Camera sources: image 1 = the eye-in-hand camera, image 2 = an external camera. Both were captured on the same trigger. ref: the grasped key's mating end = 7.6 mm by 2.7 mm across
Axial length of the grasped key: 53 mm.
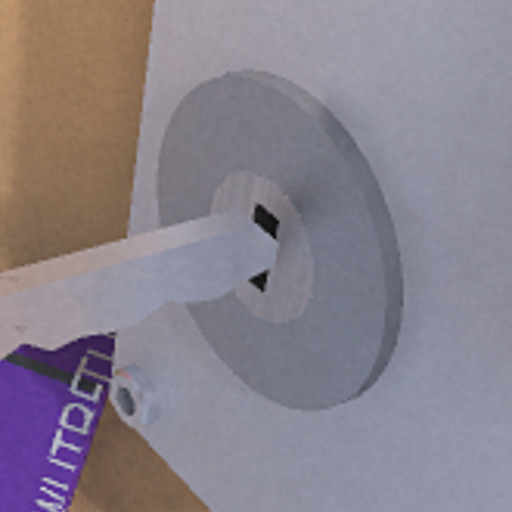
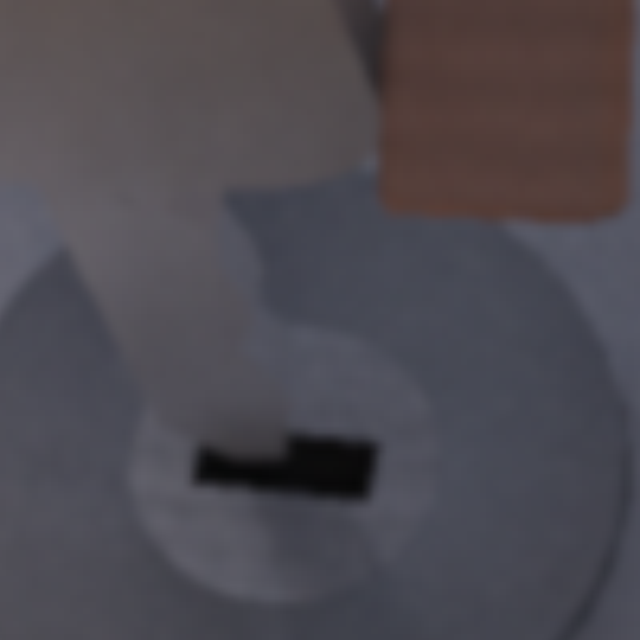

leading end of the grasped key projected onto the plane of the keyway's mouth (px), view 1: [271, 244]
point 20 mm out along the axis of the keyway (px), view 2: [224, 259]
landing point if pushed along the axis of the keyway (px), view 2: [263, 435]
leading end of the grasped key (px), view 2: [261, 430]
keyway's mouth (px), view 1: [260, 248]
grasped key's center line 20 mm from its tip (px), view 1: [68, 305]
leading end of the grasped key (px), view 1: [266, 246]
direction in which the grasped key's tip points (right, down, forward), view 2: [0.02, 0.35, 0.94]
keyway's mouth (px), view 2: [286, 463]
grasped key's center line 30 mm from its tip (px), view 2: [111, 122]
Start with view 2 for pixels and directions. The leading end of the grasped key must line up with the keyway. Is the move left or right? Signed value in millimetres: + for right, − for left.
0.6
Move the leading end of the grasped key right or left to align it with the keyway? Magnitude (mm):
right, 0.6 mm
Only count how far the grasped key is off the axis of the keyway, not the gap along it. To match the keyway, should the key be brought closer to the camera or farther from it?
Closer
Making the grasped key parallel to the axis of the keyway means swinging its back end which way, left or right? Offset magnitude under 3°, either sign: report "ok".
right
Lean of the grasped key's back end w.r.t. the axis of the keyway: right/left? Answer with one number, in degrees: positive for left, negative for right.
4
